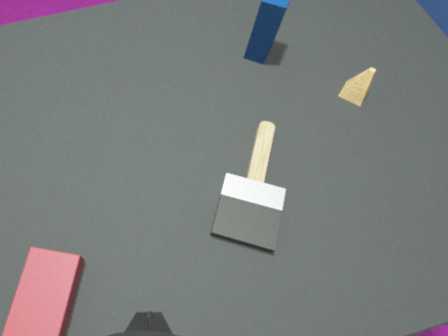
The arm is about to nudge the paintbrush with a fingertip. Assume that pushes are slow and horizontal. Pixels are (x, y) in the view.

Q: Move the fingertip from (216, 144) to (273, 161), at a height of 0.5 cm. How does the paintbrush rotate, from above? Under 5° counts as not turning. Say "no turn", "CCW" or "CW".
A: CW
